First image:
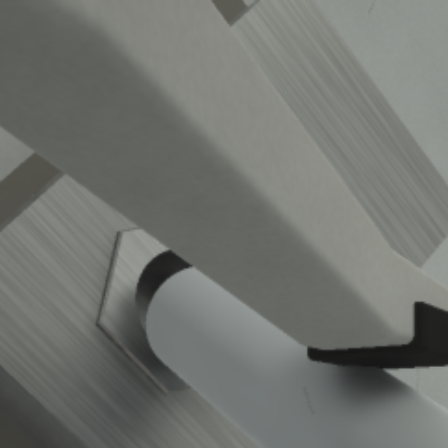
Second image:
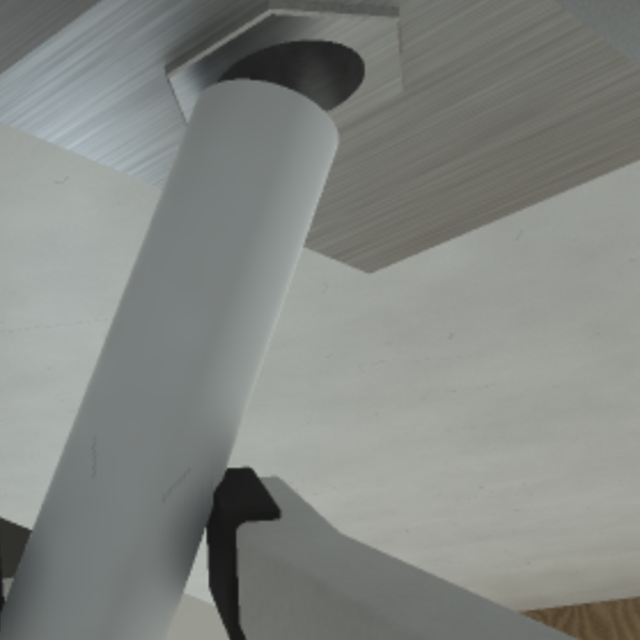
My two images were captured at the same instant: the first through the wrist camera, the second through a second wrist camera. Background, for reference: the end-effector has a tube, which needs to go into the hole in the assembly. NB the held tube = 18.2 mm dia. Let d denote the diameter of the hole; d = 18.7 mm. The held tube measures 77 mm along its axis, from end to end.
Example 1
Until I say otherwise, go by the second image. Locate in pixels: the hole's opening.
(288, 85)

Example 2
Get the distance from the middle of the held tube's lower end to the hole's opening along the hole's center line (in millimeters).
6.0

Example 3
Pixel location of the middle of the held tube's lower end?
(265, 126)

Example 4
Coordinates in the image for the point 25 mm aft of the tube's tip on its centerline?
(201, 303)

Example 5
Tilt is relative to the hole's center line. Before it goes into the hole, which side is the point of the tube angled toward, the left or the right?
It's angled toward the right.

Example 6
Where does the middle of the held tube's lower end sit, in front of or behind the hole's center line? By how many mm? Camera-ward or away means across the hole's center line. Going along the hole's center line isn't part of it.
1.7 mm in front

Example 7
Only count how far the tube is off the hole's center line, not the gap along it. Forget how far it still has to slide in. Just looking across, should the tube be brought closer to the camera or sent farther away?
farther away

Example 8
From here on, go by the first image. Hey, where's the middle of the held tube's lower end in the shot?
(199, 320)

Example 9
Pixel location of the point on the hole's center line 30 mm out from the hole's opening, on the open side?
(275, 274)

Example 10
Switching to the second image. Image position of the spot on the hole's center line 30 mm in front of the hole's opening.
(320, 306)

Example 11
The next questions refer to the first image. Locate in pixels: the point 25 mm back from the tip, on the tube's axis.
(268, 371)

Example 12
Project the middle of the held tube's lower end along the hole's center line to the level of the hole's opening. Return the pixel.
(183, 324)

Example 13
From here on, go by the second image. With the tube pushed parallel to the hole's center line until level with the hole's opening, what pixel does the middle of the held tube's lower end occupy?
(259, 83)

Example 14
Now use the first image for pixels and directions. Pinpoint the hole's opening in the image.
(188, 303)
